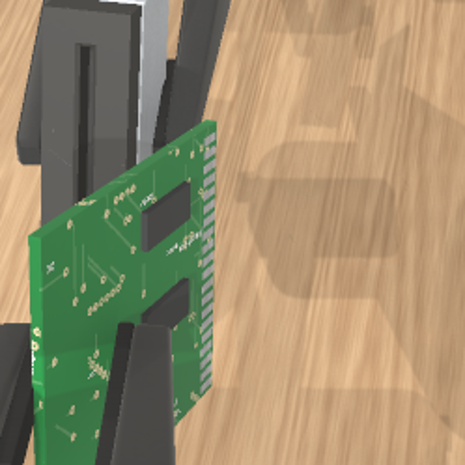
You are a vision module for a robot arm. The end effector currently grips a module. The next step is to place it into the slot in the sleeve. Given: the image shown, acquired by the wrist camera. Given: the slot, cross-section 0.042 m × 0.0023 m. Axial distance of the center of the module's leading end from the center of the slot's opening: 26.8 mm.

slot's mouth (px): [83, 166]
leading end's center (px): [209, 256]
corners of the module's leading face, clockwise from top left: [206, 120], [217, 122], [212, 384], [202, 381]
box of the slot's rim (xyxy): [74, 47, 92, 280]
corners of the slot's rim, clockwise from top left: [79, 47], [92, 48], [87, 280], [74, 278]
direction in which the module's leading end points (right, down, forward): [0.43, -0.23, 0.87]
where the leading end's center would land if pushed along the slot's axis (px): [241, 184]

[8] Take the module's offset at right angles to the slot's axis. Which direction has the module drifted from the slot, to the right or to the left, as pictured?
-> It has drifted to the right.

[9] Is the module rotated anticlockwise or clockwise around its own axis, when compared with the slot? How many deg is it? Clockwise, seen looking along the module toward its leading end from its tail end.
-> anticlockwise, 2 degrees

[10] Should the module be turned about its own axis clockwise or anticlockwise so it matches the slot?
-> clockwise

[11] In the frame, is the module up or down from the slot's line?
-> It's down from the line in the frame.

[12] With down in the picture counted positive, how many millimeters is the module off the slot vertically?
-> 1.1 mm

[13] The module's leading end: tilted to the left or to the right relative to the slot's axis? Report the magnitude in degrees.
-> right, 15 degrees
